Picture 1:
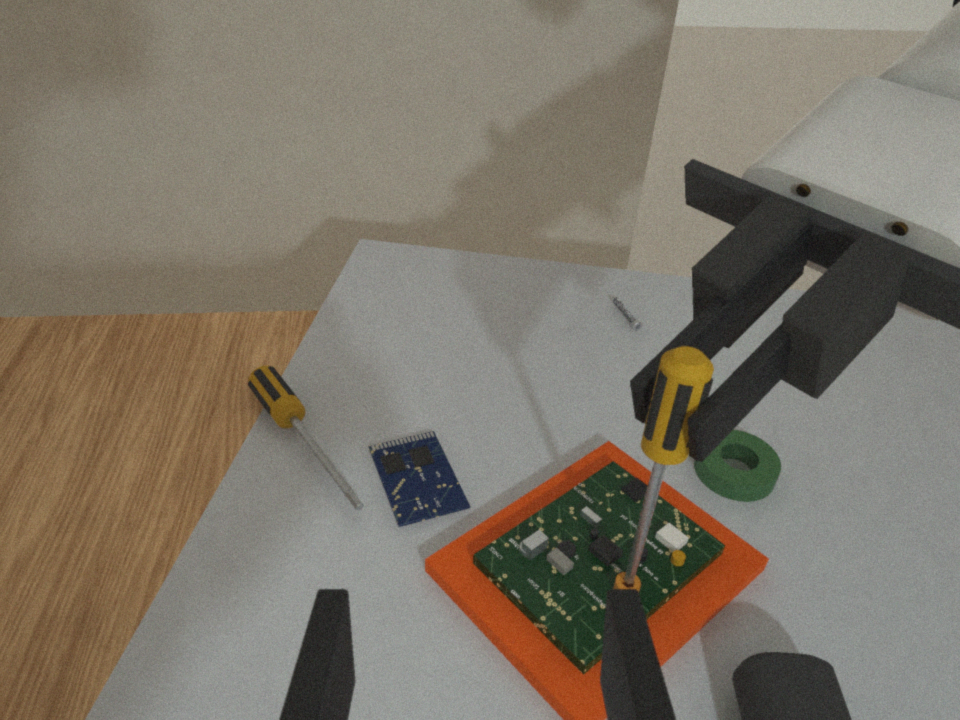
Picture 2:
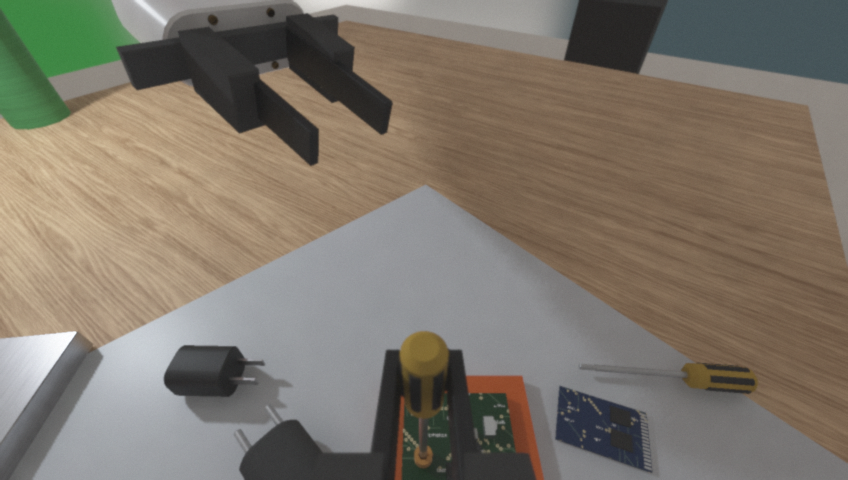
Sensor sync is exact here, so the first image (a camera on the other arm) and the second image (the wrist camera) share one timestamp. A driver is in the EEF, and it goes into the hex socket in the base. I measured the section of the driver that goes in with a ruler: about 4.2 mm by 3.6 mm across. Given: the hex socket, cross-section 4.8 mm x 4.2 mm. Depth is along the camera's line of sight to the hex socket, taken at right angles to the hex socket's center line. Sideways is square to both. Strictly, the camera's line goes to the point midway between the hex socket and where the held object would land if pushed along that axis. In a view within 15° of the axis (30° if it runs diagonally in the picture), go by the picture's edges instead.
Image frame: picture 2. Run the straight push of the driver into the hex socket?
Yes. It's lined up and straight, so slide it straight in.
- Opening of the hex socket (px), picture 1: [628, 582]
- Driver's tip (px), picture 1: [628, 580]
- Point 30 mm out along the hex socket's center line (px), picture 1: [642, 531]
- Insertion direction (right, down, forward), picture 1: [-0.05, 0.79, 0.61]
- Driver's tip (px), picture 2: [423, 453]
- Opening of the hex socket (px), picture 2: [423, 454]
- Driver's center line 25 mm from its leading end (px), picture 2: [423, 437]
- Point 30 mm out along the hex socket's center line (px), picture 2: [423, 434]
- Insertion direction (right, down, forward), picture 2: [0.00, 0.72, 0.69]
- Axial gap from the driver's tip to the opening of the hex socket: 1.3 mm
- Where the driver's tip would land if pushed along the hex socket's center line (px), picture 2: [423, 454]
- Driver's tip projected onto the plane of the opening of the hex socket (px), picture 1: [628, 582]
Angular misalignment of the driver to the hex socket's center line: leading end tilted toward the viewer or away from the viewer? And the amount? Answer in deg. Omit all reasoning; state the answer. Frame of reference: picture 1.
0°
